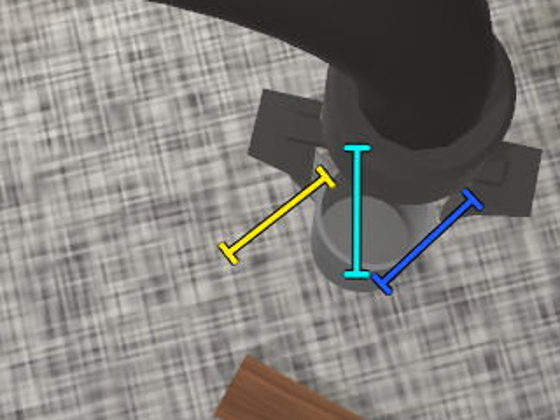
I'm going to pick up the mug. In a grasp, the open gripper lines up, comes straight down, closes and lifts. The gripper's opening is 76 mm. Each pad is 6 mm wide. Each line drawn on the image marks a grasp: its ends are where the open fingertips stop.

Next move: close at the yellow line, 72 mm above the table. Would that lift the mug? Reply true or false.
false
